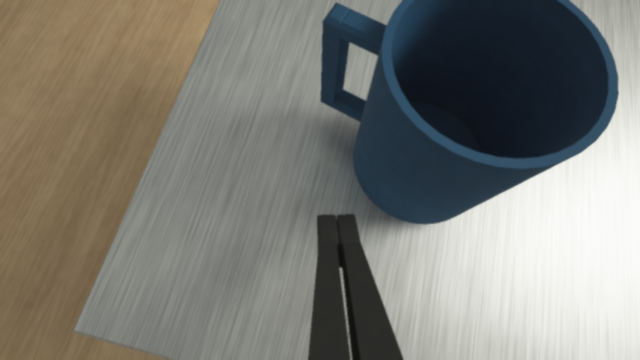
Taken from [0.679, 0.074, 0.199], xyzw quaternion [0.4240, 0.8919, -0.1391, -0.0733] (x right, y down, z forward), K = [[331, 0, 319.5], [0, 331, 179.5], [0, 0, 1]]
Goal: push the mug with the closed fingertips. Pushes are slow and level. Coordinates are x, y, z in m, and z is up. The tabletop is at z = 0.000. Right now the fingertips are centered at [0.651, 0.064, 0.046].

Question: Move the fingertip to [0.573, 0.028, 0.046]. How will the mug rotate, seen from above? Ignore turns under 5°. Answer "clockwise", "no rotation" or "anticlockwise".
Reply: clockwise
